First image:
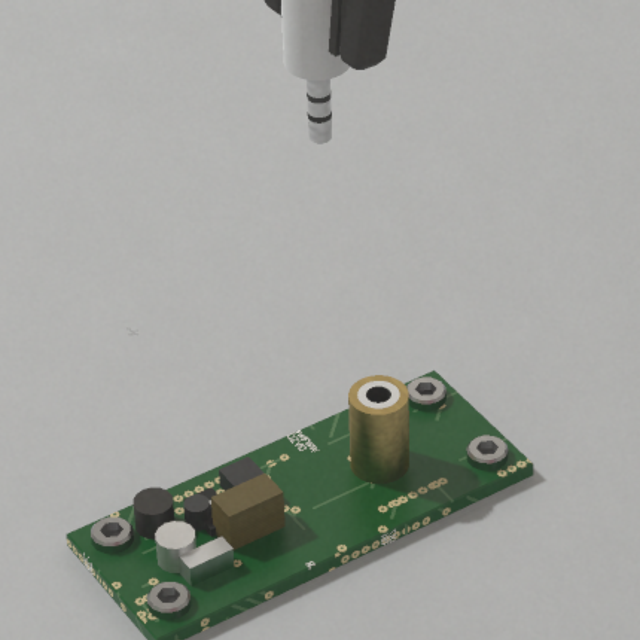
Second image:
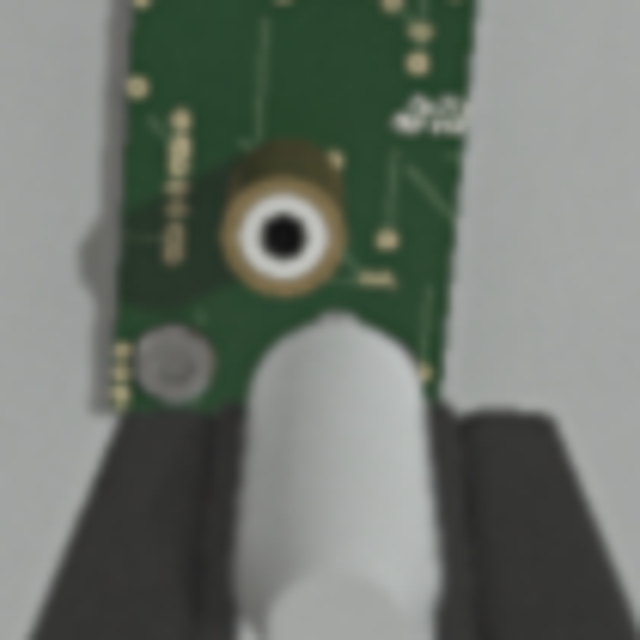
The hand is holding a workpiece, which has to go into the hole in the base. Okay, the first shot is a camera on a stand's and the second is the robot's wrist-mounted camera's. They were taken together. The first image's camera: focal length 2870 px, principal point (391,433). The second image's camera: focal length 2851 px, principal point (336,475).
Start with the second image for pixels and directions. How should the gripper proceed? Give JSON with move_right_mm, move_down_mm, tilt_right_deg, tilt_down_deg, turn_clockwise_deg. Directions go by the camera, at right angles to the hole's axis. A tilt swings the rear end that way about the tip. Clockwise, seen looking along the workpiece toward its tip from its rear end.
{"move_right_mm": -4.2, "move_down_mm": 6.7, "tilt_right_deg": 0, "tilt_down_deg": 0, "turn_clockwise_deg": 0}
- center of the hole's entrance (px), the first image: (378,394)
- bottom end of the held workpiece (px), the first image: (320,139)
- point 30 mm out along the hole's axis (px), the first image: (375,247)
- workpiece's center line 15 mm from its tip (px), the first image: (317,55)
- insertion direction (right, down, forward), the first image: [0.01, 0.75, 0.67]
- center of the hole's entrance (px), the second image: (283,237)
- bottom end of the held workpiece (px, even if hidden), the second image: (336,336)
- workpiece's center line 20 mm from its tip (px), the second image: (336,437)
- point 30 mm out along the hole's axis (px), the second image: (276,343)
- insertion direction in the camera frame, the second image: [0.00, -0.33, 0.94]
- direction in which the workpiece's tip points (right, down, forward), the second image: [0.00, -0.33, 0.94]
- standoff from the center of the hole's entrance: 51.0 mm
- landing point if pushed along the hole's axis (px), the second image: (336,155)
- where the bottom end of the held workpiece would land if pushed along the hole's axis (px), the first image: (329,398)
